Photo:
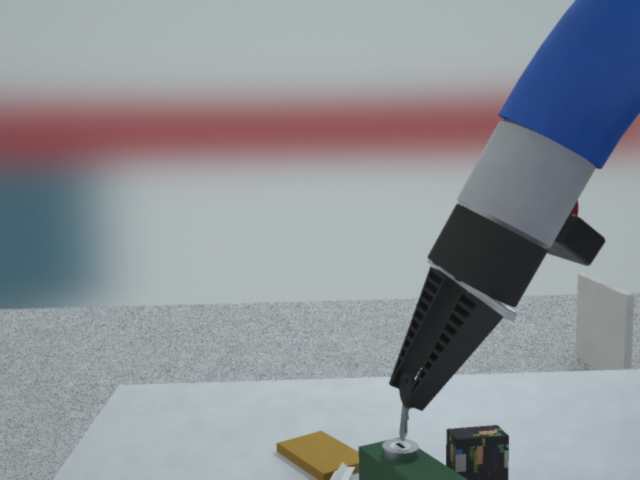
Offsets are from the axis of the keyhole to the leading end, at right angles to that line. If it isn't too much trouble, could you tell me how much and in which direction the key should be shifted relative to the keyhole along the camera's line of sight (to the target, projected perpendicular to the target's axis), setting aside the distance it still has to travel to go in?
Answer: 6.0 mm toward the camera

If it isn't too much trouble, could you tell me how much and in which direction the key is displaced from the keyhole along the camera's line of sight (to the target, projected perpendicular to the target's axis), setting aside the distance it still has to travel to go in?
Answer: 6.0 mm away from the camera

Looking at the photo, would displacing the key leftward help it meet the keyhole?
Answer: Yes

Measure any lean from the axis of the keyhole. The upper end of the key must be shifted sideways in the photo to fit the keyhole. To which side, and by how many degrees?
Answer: Left, 6°

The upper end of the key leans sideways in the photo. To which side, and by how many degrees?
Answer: Right, 6°

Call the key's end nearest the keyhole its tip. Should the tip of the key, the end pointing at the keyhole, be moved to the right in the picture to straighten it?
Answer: Yes

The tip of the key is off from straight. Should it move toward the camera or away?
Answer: toward
